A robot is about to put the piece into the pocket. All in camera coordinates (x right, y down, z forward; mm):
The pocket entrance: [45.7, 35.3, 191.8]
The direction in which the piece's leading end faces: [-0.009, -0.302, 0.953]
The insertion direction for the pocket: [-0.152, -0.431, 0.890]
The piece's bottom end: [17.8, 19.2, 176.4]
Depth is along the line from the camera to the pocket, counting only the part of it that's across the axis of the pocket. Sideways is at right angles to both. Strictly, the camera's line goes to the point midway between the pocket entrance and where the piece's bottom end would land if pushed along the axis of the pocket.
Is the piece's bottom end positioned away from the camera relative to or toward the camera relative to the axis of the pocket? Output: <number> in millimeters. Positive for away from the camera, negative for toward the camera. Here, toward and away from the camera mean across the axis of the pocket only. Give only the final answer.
-32.0

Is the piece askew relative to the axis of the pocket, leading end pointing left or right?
right

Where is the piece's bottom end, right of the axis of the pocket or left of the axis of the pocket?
left

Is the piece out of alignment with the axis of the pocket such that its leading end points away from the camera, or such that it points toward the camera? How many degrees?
away, 11°
